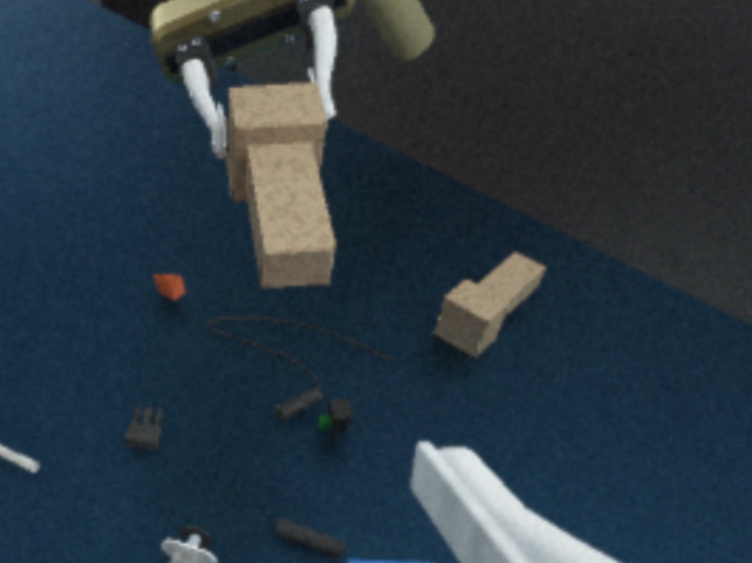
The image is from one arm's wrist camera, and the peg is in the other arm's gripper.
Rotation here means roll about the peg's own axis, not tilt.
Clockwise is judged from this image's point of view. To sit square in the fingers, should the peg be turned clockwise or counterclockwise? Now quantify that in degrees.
Counterclockwise, 19 degrees
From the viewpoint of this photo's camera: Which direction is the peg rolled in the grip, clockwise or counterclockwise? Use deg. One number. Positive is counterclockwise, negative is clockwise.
-19
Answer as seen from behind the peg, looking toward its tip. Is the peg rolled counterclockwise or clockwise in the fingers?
Counterclockwise
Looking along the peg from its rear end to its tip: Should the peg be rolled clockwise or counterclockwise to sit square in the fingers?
Clockwise
